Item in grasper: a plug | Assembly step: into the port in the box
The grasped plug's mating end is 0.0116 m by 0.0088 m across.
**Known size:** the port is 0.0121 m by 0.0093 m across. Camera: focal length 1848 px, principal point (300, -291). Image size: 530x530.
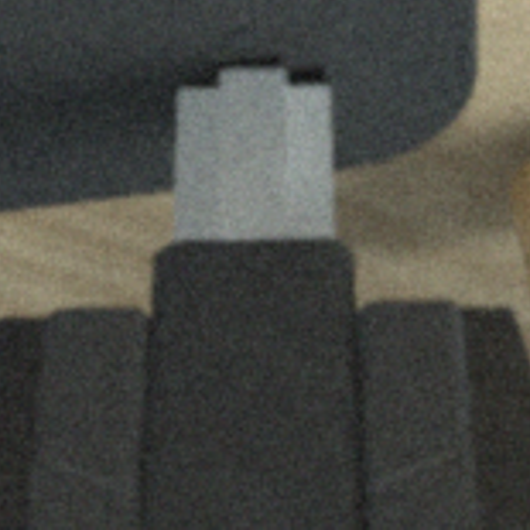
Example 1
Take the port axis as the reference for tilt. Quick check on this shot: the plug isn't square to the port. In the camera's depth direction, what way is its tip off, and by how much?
Away from the camera, 2.6°
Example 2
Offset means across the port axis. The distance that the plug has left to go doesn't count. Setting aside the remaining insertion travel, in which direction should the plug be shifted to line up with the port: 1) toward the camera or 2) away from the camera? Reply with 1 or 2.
2
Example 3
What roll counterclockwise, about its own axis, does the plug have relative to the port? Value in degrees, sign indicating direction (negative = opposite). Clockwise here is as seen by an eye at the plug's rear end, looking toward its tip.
-3.6
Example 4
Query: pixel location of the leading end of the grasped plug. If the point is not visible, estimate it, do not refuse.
(255, 111)
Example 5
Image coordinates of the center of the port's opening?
(251, 100)
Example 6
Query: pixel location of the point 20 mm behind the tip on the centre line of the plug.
(255, 345)
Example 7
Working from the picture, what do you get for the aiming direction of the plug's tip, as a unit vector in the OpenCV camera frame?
[-0.02, -0.66, 0.75]
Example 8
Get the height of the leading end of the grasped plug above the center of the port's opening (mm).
1.7
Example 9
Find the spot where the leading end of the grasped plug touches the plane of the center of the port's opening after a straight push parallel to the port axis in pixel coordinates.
(253, 93)
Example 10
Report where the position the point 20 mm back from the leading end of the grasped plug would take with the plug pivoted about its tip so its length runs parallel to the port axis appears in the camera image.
(278, 350)
